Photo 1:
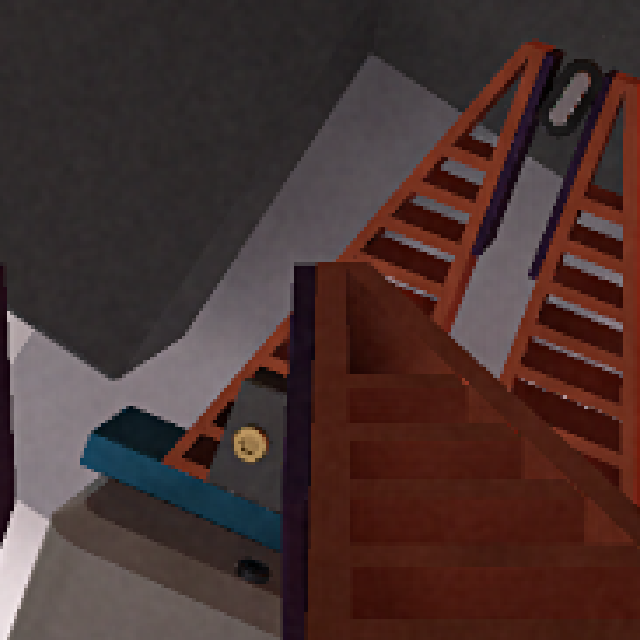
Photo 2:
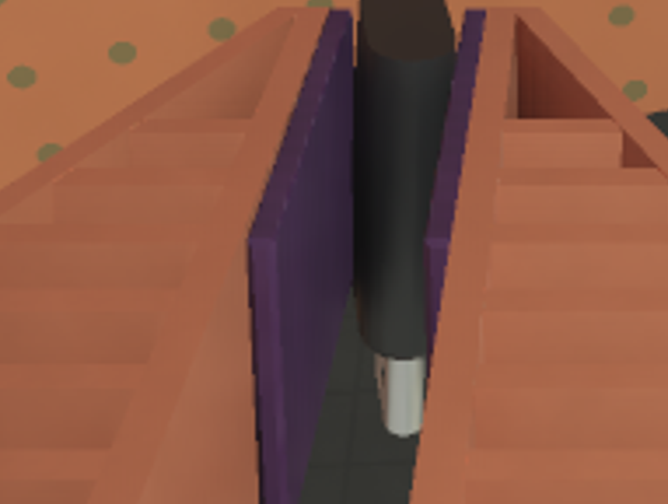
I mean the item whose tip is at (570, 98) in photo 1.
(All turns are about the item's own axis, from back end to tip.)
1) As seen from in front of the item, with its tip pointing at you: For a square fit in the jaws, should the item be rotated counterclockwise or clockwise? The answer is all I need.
counterclockwise

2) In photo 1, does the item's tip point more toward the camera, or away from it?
toward

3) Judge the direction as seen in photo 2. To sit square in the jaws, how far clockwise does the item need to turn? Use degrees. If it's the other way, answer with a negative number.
12

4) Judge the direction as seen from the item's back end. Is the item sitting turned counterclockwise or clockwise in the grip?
counterclockwise

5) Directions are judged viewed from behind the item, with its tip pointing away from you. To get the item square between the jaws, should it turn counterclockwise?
no
